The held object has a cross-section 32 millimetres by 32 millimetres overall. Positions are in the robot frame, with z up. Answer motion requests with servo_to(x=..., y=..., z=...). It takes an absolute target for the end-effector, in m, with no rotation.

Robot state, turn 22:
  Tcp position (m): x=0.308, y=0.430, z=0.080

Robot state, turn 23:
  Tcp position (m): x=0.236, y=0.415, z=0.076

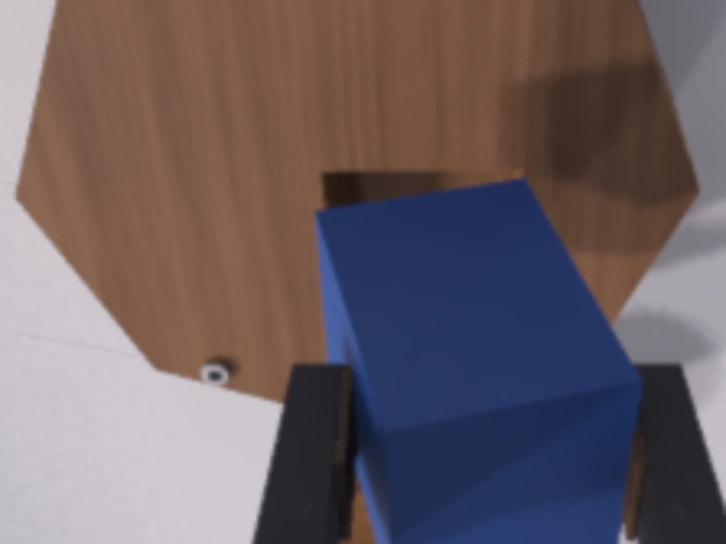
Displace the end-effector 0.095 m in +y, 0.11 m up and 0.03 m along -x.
servo_to(x=0.206, y=0.510, z=0.186)

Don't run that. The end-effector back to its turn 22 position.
servo_to(x=0.308, y=0.430, z=0.080)
